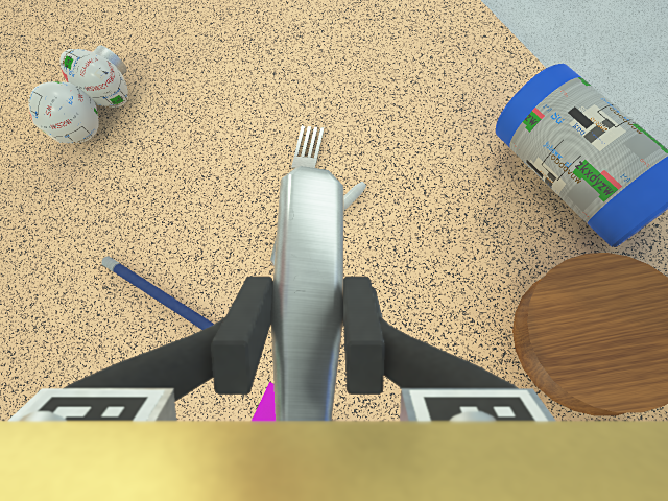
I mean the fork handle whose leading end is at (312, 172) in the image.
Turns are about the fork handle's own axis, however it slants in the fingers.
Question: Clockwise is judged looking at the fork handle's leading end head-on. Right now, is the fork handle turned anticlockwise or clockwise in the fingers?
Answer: anticlockwise

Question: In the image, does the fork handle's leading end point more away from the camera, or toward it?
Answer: away

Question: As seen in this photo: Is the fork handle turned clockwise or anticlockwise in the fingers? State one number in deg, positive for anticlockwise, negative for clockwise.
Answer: -14

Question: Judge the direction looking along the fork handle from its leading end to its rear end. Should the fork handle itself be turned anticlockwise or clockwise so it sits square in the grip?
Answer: clockwise
